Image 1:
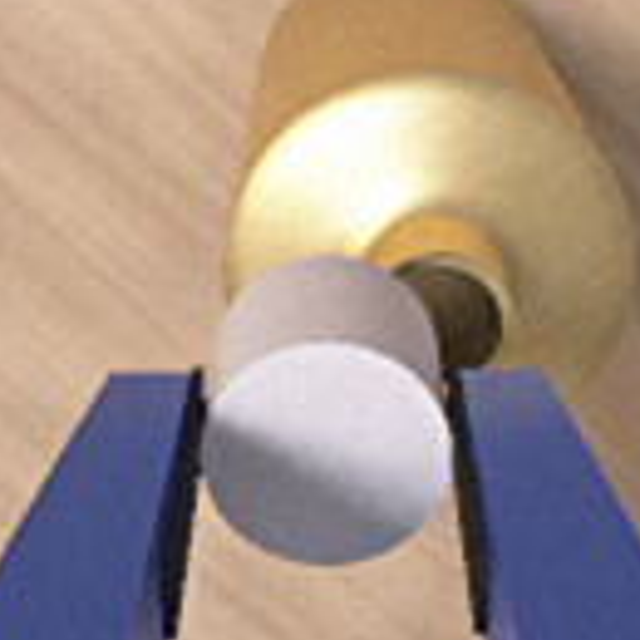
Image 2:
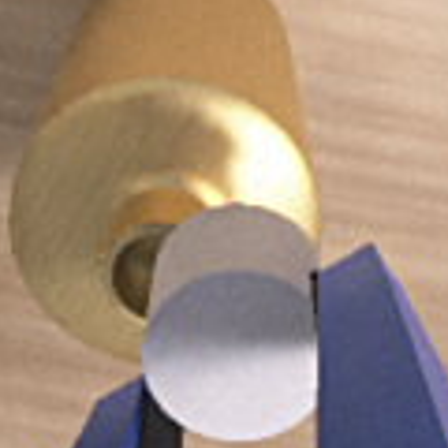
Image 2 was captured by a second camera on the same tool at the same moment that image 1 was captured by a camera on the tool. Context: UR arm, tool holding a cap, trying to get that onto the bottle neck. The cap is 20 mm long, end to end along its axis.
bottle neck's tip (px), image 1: [439, 326]
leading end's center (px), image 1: [326, 356]
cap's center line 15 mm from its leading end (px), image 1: [326, 428]
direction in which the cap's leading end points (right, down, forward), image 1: [-0.03, -0.20, 0.98]
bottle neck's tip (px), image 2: [159, 277]
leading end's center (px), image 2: [238, 280]
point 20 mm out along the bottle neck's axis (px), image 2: [152, 351]
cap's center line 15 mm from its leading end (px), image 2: [238, 335]
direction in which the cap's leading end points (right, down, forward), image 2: [-0.04, -0.22, 0.98]
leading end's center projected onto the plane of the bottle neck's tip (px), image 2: [237, 243]
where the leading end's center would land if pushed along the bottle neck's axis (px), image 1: [326, 314]
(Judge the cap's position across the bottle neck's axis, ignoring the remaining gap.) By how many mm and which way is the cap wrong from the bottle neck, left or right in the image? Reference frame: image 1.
11 mm left
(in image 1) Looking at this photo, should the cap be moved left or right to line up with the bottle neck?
It should be moved right.
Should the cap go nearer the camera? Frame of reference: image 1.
No
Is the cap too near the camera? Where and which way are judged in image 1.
Yes
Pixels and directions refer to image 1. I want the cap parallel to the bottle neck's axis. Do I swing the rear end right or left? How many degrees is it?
0 deg
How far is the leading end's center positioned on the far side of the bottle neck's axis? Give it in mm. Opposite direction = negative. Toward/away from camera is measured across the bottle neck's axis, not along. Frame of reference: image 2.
-5
